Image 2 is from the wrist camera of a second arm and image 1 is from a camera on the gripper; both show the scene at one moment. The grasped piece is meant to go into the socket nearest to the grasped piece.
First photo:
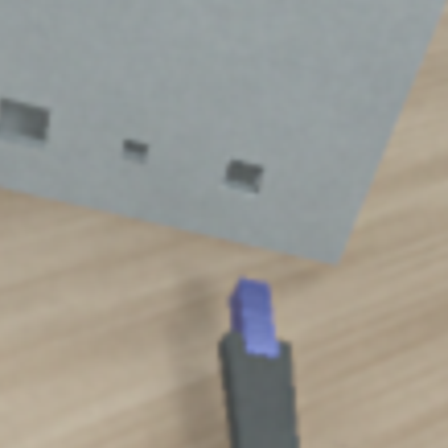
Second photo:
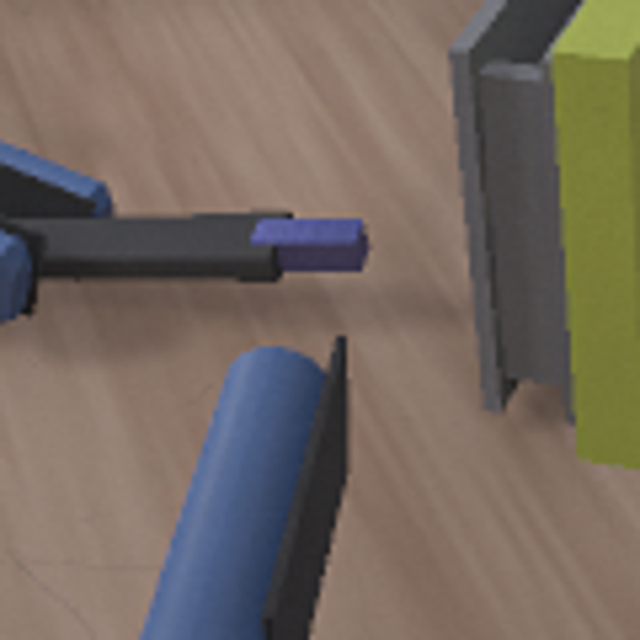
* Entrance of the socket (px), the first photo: (242, 178)
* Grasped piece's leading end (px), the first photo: (248, 290)
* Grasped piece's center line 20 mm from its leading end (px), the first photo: (261, 410)
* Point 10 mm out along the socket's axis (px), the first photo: (239, 223)
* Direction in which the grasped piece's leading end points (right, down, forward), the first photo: [-0.10, -0.85, 0.51]
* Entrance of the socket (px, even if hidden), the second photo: (530, 237)
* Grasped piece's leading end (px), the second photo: (362, 245)
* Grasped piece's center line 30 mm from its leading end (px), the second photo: (117, 247)
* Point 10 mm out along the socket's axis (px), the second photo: (447, 225)
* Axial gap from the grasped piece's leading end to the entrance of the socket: 20 mm
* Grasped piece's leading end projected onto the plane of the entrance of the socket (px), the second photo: (524, 268)
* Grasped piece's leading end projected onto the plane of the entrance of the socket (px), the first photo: (254, 196)

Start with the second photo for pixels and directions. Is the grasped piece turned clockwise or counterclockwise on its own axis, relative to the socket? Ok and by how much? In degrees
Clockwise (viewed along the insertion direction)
Hard to tell from this view: somewhere between 30° clockwise and 3° counterclockwise. A closer look or another angle would help.

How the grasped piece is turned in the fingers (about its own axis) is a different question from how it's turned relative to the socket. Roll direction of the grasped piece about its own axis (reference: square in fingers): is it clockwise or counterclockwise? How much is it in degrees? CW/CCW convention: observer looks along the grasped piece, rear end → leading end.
Hard to tell from this view: probably between 42° clockwise and 9° clockwise. I'd look again from closer, or from another side.

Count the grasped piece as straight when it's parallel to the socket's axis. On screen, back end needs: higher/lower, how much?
Higher, 9°

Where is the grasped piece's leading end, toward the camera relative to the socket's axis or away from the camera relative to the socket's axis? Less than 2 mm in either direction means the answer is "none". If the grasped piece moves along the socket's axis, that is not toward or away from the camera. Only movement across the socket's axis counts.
none

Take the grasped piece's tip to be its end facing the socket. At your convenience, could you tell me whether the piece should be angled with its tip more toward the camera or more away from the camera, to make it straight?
Toward
